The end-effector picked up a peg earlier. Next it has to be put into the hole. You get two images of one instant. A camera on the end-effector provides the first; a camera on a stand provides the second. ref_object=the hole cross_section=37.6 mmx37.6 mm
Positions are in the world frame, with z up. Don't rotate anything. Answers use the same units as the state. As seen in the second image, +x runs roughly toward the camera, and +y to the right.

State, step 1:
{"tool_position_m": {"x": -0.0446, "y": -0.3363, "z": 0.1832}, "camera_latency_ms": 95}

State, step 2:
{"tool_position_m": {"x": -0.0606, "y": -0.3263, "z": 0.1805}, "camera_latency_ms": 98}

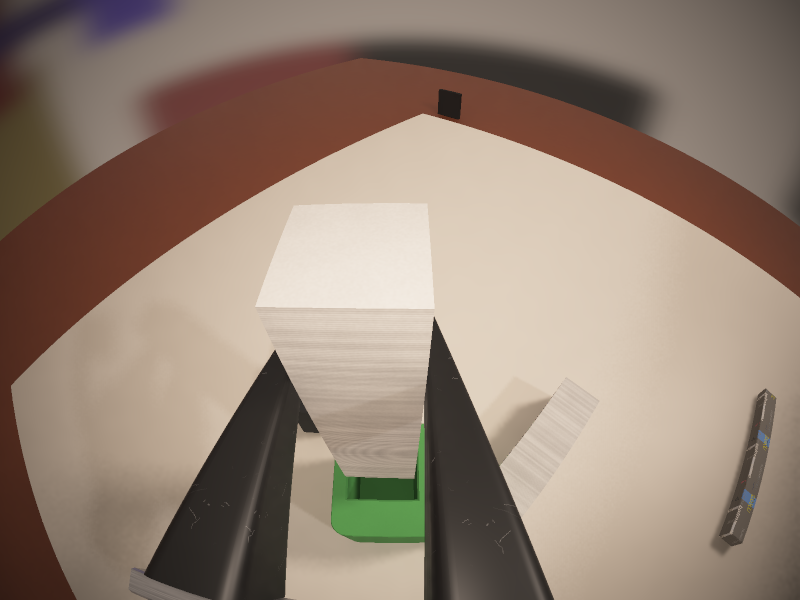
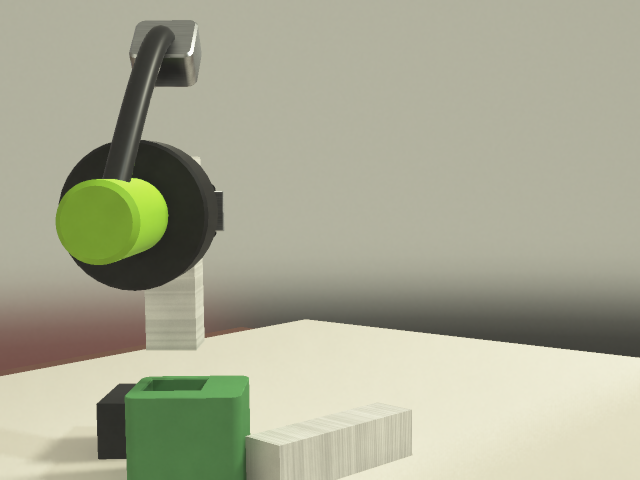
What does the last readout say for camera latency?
98 ms
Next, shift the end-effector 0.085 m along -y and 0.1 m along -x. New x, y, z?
{"x": -0.1606, "y": -0.4113, "z": 0.1805}
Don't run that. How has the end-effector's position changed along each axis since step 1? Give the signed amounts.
{"x": -0.0160, "y": 0.0100, "z": -0.0027}
